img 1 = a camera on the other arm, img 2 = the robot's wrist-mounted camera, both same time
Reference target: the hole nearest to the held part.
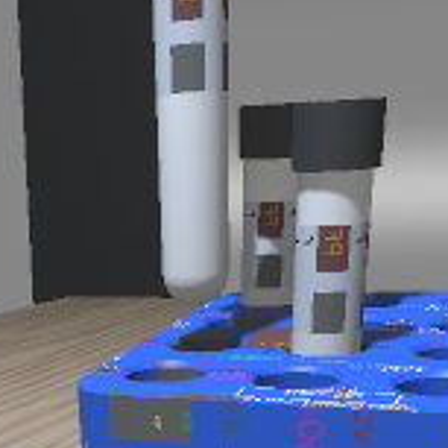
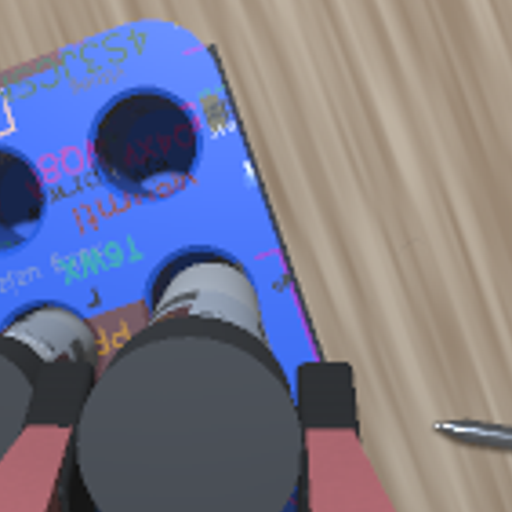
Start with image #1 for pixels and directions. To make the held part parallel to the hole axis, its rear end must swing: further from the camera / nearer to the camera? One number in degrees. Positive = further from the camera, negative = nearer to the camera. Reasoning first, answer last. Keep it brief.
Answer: If it were straight, the held part would be seen about 80° from end-on
It's seen about 82° from end-on
Its rear end leans 82 - 80 = 2° further from the camera, so its tip points nearer to the camera
So: -2

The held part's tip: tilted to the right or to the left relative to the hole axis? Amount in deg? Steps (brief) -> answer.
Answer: Tip at [196, 305]
50 mm back along its center line: [191, 69]
If it were straight, that would be at [194, 68]
The difference has a component of 3.2 px to the left
At about 4.55 px/mm, that's 3.2 / 4.55 = 0.7 mm
Its rear end leans asin(0.7 / 50) = 1° that way, so its tip points to the right
So: Right, 1°

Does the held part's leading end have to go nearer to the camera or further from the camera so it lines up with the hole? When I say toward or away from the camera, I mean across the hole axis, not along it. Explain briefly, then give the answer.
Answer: Tip at [196, 305], hole at [206, 342]
Gap along the axis ≈ 8.8 mm
Pushed straight in, it lands at [196, 342]
Its miss has a component of 0.9 px further from the camera
Scale that way ≈ 0.85 px/mm
Offset = 0.9 / 0.85 = 1.1 mm
So: Nearer

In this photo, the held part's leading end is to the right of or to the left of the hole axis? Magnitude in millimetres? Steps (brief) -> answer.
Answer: Tip at [196, 305], hole at [206, 342]
Gap along the axis ≈ 8.8 mm
Pushed straight in, it lands at [196, 342]
Its miss has a component of 9.4 px to the left
Scale that way ≈ 4.03 px/mm
Offset = 9.4 / 4.03 = 2.3 mm
So: Left, 2.3 mm
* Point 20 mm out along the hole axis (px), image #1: [206, 256]
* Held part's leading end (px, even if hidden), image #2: [211, 305]
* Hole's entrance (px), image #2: [200, 303]
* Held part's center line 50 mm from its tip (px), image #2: [203, 359]
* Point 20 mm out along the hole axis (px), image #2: [192, 317]
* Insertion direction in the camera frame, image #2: [0.00, -0.03, 1.00]
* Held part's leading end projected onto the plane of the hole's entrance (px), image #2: [214, 300]
